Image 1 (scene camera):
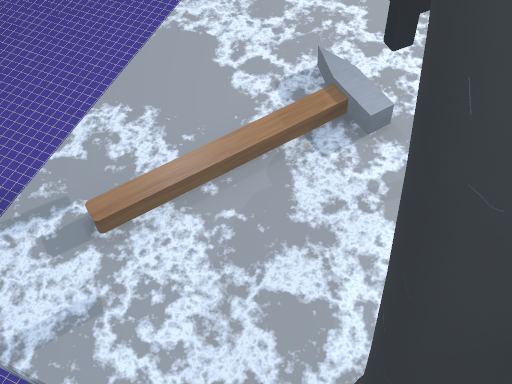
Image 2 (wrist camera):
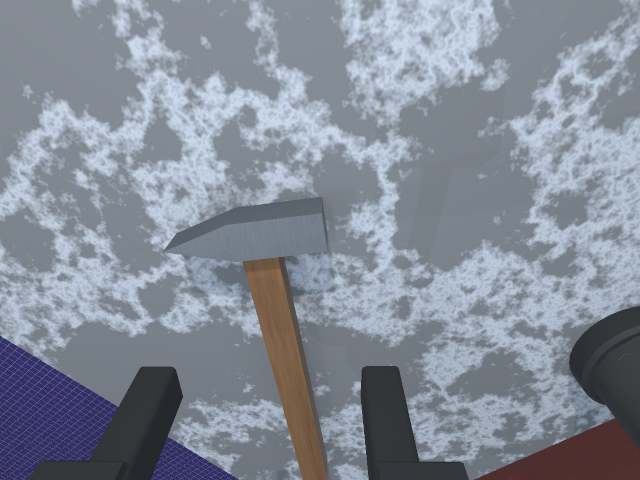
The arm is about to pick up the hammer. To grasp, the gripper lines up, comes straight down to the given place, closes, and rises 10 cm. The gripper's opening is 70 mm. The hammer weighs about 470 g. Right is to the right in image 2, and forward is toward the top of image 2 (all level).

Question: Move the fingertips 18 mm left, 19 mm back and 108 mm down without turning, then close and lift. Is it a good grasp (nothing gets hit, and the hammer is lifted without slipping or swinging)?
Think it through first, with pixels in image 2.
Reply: Open fingertips: (212, 271) and (318, 271)
Their height above the table: 16 mm
Way in: clear.
The fingers overlap it by 4 mm from their tips.
Width at the pads: 24 mm
Once gripped, the pads press on it about 5° from head-on.
Weight: about 470 g
Center of mass: (267, 257), 9 mm horizontally from the middle of where it's gripped
The pads can hold that.
Answer: Yes.

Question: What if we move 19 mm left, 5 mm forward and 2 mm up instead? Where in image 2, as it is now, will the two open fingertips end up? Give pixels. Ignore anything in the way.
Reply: (125, 376) and (310, 376)

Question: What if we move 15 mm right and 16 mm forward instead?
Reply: (212, 353) and (403, 353)

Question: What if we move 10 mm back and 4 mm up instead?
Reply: (181, 409) and (360, 409)
